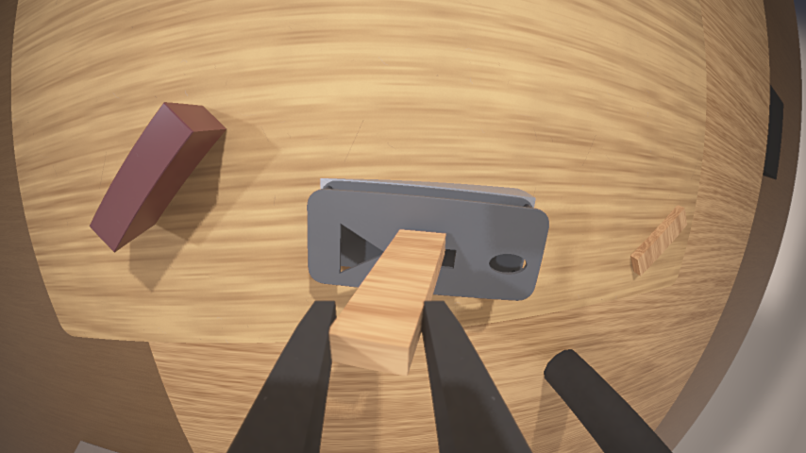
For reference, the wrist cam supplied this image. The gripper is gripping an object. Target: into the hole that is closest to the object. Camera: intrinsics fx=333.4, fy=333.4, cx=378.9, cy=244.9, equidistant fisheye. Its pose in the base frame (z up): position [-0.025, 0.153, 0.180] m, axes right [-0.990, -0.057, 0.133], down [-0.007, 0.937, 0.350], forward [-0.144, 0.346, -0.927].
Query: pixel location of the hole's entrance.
(433, 257)
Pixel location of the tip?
(422, 241)
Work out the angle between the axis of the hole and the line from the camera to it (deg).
22 degrees
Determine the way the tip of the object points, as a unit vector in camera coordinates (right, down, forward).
[0.28, -0.37, 0.89]
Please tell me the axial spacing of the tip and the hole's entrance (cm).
0.8 cm
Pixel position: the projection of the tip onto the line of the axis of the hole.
(433, 263)
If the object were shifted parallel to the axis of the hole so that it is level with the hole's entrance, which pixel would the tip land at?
(422, 236)
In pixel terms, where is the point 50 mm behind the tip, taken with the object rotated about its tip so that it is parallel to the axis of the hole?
(424, 284)
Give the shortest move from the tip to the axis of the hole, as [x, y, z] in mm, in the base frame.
[-7.4, 11.8, 1.8]
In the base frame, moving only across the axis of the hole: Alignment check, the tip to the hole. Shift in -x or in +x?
-x
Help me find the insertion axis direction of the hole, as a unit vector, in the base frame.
[-0.24, 0.00, -0.97]
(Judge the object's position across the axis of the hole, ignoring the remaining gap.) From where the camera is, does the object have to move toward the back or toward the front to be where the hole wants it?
back
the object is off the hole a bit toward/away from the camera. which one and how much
toward, 13 mm
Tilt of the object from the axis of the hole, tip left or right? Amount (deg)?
right, 11 degrees
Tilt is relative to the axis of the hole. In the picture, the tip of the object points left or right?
right
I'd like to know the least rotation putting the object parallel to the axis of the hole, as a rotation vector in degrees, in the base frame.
[3, -10, -1]
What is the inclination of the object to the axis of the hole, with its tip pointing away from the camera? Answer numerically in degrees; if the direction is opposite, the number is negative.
-1
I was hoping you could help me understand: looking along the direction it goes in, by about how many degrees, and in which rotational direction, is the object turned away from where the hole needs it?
4° counterclockwise
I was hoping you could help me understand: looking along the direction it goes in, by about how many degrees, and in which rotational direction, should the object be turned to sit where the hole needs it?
4° clockwise
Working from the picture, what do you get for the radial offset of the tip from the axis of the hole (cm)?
1.4 cm
